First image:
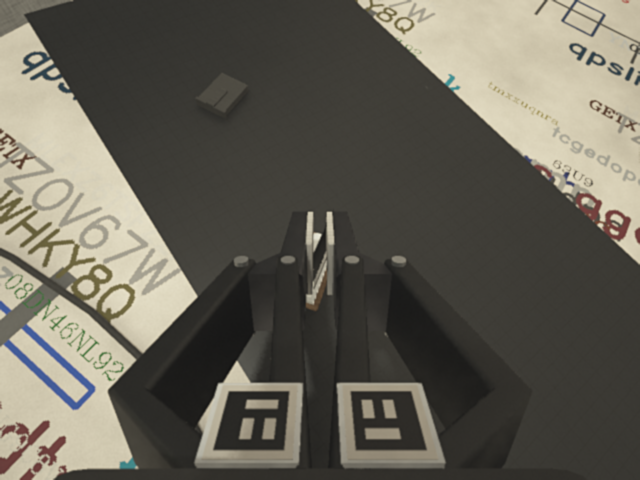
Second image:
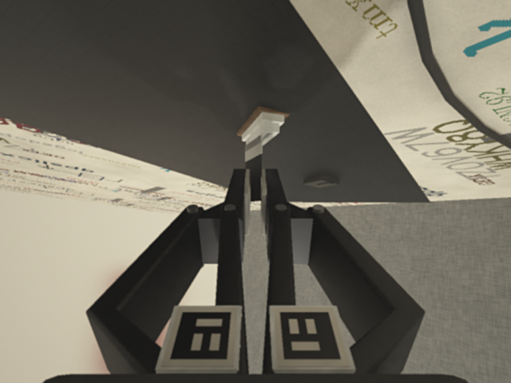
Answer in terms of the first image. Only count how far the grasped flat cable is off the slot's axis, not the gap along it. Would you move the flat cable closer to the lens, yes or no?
No
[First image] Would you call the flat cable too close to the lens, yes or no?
Yes
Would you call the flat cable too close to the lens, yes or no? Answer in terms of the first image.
Yes
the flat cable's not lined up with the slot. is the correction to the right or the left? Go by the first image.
to the left
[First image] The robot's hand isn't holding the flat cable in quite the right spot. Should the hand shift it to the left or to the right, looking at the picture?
It should shift it to the left.
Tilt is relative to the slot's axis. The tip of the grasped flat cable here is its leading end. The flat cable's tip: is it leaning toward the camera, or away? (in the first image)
toward
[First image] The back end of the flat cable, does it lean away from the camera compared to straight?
Yes
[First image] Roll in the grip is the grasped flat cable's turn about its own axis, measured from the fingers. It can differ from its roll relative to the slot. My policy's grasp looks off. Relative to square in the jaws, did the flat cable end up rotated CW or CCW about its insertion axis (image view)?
CW
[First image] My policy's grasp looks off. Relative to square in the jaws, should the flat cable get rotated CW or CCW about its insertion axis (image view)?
CCW
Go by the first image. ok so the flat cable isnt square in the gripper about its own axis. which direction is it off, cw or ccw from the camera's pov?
cw
